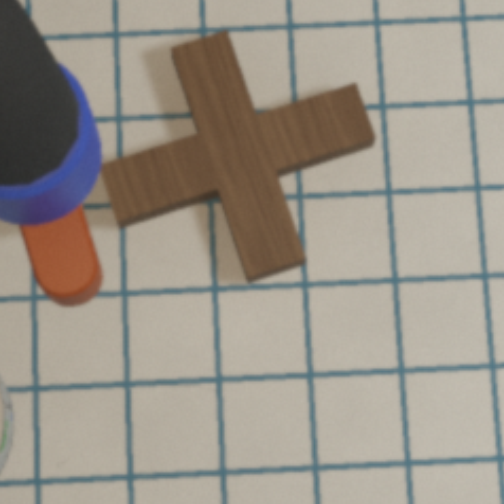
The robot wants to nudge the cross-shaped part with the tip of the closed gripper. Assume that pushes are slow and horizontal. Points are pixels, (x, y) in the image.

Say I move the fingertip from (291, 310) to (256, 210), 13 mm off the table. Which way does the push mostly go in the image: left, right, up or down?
up

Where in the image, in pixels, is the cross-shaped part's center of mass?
(237, 155)

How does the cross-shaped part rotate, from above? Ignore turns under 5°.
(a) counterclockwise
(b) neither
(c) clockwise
b
